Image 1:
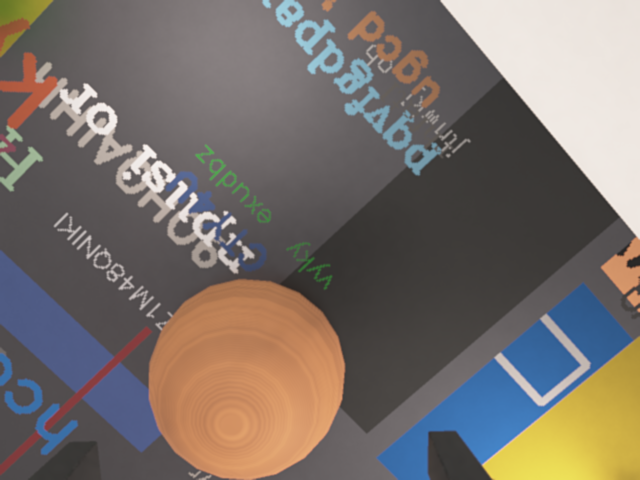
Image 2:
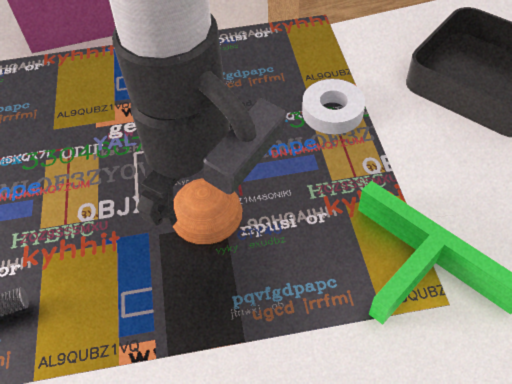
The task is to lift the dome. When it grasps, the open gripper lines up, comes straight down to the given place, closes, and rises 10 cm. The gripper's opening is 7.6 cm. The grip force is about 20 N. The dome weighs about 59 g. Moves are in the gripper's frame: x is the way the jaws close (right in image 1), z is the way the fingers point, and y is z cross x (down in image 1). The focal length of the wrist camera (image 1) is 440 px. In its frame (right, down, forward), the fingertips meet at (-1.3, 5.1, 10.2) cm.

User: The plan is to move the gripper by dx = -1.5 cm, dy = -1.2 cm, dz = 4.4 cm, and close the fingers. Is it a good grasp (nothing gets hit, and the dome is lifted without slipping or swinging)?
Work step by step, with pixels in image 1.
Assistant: Open fingertips: (115, 343) and (347, 336)
Their height above the table: 2.2 cm
Way in: clear.
The fingers overlap it by 1.1 cm from their tips.
They meet a corner or a slope.
That's too steep for friction to hold.
Answer: No
